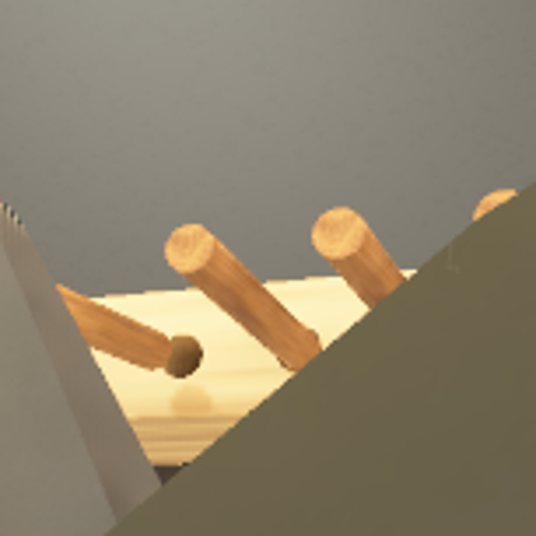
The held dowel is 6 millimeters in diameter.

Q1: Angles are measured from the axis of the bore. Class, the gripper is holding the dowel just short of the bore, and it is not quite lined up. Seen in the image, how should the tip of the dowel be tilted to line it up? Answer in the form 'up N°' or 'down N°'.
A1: down 4°

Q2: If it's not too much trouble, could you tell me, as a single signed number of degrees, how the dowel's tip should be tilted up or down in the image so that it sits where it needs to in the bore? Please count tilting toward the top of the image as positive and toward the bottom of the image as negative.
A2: -4°

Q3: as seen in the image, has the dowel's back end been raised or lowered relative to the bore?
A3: it's been lowered.

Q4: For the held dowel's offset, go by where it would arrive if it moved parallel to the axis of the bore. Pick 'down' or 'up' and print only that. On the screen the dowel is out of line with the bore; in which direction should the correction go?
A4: up

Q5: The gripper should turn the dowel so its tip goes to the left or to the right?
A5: So the tip goes to the left.

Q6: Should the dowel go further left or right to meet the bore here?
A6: right

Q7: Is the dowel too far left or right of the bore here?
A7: left
